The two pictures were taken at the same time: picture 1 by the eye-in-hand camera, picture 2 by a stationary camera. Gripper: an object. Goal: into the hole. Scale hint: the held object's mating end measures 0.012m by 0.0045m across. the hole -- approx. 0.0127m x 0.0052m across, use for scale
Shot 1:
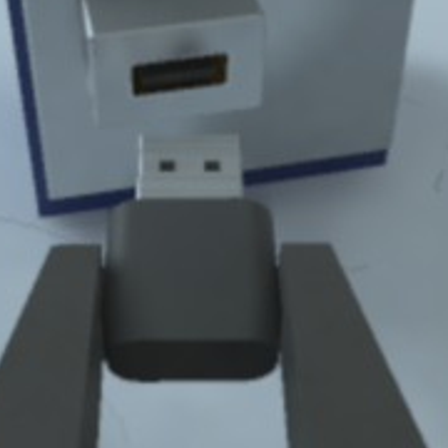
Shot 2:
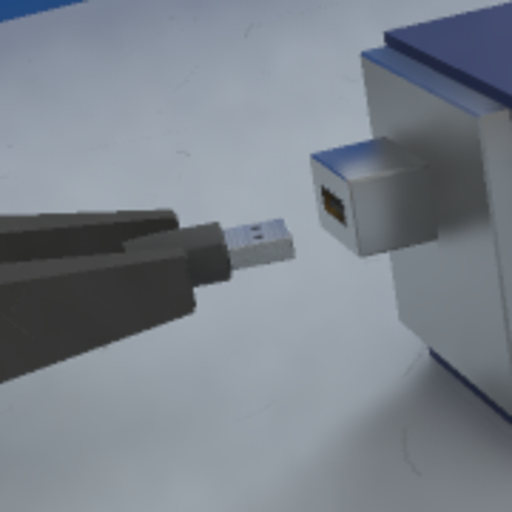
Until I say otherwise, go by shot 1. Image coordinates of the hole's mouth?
(180, 74)
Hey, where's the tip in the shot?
(189, 147)
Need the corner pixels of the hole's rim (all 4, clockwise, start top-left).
(130, 64), (228, 51), (227, 84), (132, 97)
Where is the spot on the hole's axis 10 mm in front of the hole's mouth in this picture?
(196, 124)
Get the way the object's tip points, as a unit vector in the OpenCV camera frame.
[0.00, -0.60, 0.80]
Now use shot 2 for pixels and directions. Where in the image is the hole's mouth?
(333, 205)
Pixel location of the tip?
(289, 238)
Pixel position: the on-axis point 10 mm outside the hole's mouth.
(281, 217)
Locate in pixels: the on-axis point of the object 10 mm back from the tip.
(236, 248)
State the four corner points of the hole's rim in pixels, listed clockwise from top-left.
(320, 183), (343, 200), (347, 227), (324, 209)
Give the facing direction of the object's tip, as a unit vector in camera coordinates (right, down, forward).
[0.97, -0.19, -0.15]
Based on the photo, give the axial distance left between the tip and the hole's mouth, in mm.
9.0
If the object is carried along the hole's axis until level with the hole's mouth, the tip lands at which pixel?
(336, 227)
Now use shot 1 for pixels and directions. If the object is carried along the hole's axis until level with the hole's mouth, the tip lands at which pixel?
(175, 102)
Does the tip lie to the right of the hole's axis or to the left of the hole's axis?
left
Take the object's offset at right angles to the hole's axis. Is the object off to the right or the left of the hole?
It's off to the left.
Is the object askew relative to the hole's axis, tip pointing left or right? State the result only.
right
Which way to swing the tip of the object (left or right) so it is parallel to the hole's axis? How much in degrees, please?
11.3° left
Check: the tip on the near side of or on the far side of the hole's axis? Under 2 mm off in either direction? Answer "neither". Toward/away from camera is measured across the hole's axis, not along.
far side
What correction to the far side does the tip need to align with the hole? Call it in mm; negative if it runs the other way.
-4.2
